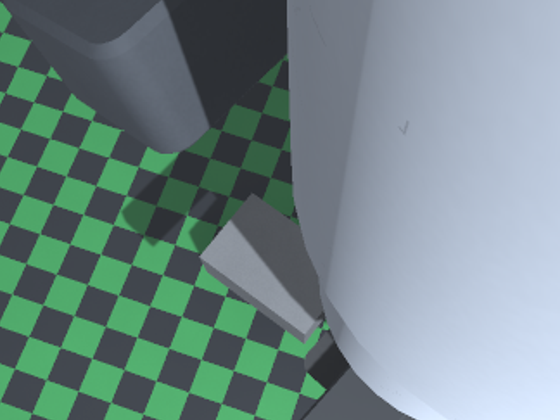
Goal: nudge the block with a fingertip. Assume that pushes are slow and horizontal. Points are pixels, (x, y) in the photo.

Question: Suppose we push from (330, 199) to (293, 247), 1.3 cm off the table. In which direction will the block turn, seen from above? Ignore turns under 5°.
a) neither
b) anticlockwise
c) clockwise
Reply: a

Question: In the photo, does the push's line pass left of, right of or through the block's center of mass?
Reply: Through it

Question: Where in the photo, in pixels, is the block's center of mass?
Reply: (278, 269)

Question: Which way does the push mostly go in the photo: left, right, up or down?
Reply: down
